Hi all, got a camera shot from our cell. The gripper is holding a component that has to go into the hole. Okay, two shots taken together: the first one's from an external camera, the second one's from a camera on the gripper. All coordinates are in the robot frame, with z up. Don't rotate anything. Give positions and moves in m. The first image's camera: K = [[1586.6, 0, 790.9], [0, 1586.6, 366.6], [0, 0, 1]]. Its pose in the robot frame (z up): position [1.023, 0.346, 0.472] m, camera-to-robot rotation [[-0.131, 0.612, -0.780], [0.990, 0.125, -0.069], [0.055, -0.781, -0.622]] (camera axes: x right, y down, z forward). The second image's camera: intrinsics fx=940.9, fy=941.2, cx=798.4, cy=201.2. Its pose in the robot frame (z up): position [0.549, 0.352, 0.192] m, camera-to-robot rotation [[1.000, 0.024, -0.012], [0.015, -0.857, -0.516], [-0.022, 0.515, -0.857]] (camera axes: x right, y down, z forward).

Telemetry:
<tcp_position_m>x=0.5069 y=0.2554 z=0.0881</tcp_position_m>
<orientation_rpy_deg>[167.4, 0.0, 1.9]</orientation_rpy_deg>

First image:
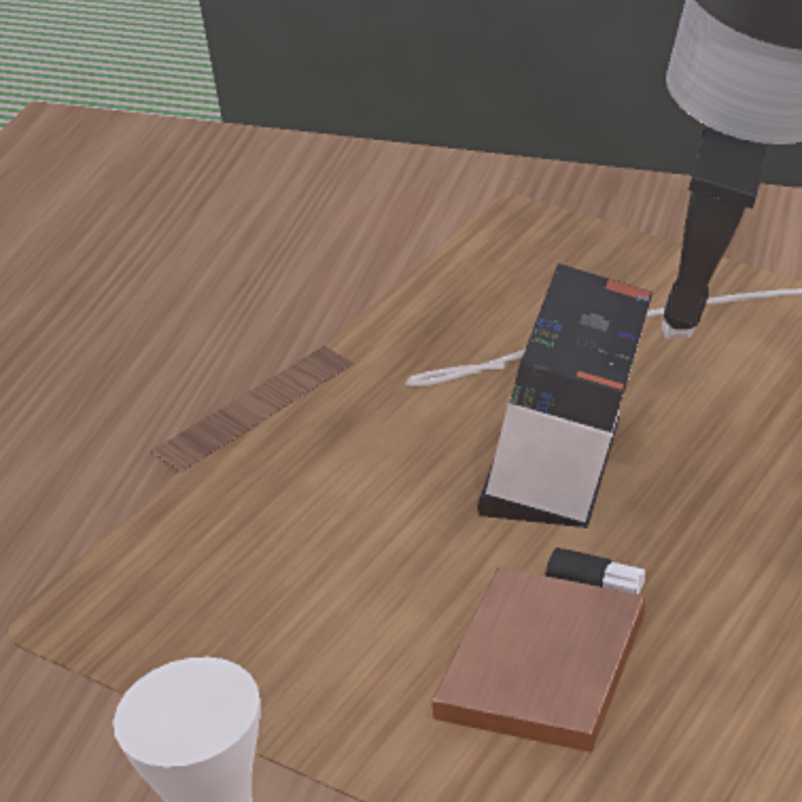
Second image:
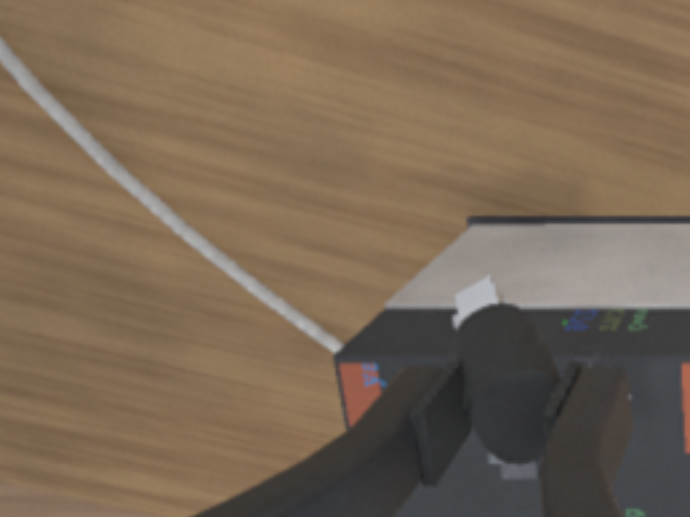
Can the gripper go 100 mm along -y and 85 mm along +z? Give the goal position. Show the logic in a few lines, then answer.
Now at x=0.5069 y=0.2554 z=0.0881
Move by x=0.0000 y=-0.1000 z=0.0850
x: 0.5069 + 0.0000 = 0.5069
y: 0.2554 - 0.1000 = 0.1554
z: 0.0881 + 0.0850 = 0.1731
Final answer: x=0.5069 y=0.1554 z=0.1731
